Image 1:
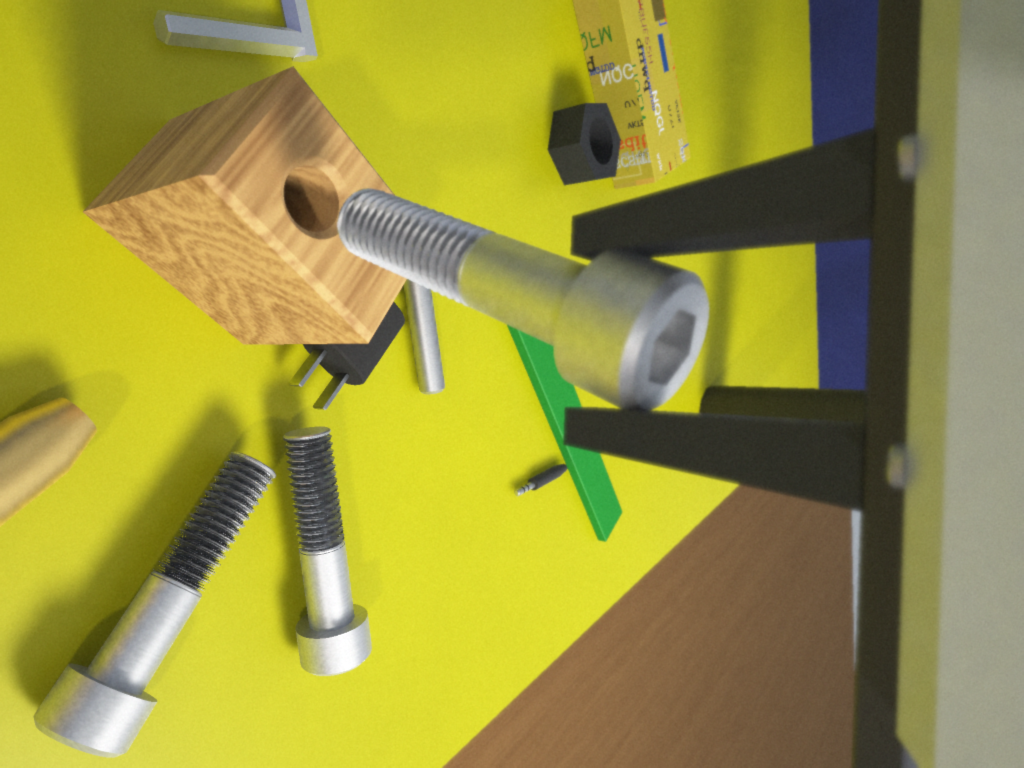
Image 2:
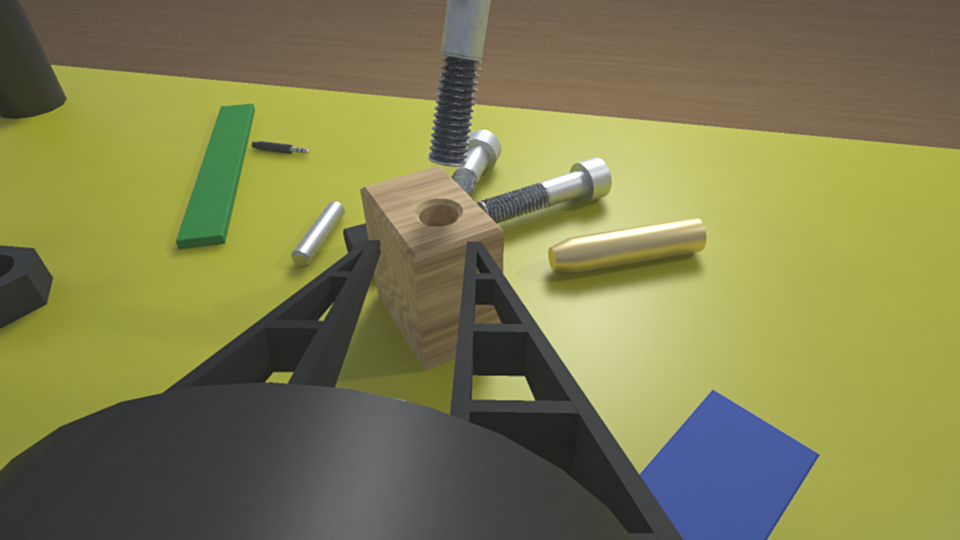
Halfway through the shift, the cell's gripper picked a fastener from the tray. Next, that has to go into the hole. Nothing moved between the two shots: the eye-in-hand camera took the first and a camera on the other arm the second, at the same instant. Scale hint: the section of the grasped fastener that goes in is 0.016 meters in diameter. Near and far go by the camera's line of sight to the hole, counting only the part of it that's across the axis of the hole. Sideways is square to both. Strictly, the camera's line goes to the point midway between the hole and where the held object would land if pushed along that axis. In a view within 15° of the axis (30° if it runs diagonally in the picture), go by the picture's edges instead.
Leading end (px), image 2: (446, 162)
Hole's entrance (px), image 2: (438, 212)
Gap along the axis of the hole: 19.0 mm
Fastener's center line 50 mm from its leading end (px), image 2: (465, 28)
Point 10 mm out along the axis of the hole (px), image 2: (437, 191)
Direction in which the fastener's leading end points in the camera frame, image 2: [-0.15, 0.92, 0.36]
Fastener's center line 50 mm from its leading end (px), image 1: (522, 286)

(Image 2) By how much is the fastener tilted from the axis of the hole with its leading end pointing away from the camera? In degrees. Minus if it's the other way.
-18
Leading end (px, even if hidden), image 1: (364, 221)
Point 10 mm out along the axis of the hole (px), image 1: (342, 192)
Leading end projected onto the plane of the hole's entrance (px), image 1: (314, 230)
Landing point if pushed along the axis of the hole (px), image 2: (449, 202)

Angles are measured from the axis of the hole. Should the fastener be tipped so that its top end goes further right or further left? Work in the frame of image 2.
left

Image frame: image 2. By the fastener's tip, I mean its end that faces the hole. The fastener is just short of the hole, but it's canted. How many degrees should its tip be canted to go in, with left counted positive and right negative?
-11°
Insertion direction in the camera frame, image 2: [0.01, 0.76, 0.65]
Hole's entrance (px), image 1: (317, 197)
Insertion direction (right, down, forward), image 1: [-0.80, -0.03, 0.61]

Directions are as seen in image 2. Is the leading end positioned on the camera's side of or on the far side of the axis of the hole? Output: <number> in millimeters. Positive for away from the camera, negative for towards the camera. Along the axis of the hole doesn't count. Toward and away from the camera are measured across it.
6.7

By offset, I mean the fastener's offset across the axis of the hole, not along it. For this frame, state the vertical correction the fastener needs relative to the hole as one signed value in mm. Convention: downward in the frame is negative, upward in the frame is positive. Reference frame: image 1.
+7.5 mm

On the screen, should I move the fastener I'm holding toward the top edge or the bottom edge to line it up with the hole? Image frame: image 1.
top
